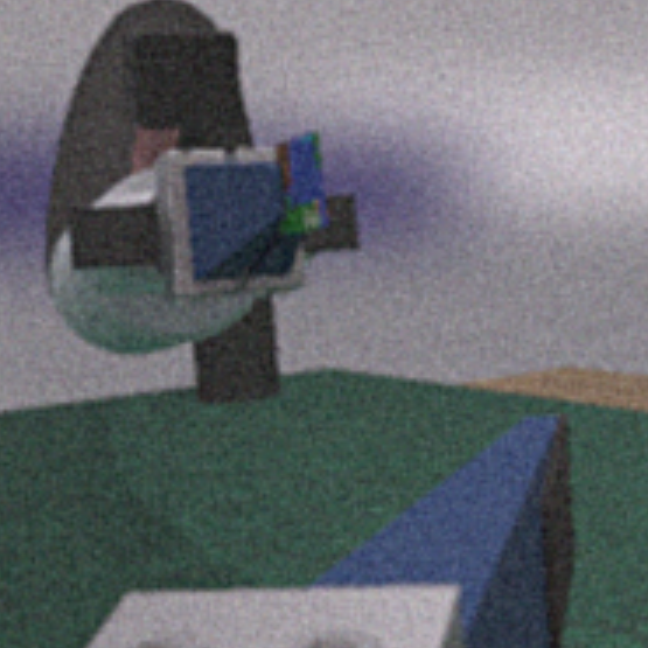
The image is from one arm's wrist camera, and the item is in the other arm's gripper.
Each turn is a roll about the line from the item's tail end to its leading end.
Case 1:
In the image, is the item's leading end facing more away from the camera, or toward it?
toward
